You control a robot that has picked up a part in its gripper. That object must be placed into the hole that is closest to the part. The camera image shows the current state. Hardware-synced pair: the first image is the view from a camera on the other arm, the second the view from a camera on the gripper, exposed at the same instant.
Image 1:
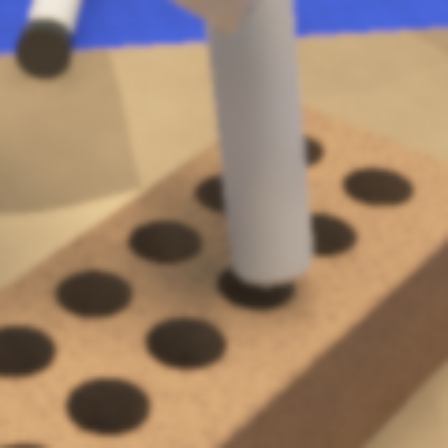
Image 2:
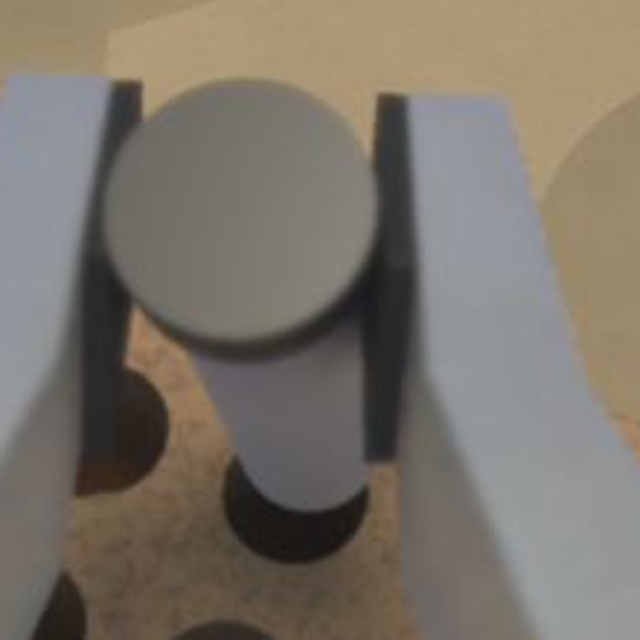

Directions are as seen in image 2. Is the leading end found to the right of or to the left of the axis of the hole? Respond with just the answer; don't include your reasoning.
right
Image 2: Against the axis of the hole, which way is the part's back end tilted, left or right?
left
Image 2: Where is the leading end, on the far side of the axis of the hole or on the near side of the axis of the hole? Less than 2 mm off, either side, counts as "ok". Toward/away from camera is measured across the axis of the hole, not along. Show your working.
Image 2: leading end at [312, 439], hole at [295, 492]
Image 1: leading end at [273, 267], hole at [255, 286]
Let g be the gap along the axis, d the offset away from image 2's camera, and s the offset to the right in image 2
s ≈ 0.9 mm
In image 2 it looks 4.7 mm out along the axis: 0.38 g + 0.92 d - 0.01 s = 4.7
In image 1 it looks 3.2 mm out along the axis: 0.79 g - 0.2 d - 0.58 s = 3.2
Solving: g = 5.4 mm, d = 2.9 mm
=> far side
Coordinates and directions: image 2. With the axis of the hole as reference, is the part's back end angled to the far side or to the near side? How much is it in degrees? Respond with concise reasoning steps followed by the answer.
If it were straight, the part would be seen about 24° from end-on
It's seen about 11° from end-on
Its back end leans 24 - 11 = 13° to the near side, so its leading end points to the far side
=> near side, 13°
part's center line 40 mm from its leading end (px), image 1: [249, 23]
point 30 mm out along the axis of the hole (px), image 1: [275, 128]
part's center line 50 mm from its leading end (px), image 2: [267, 294]
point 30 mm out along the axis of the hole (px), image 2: [313, 341]
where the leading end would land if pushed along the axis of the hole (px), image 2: [308, 464]
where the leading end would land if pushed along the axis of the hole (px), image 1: [269, 294]
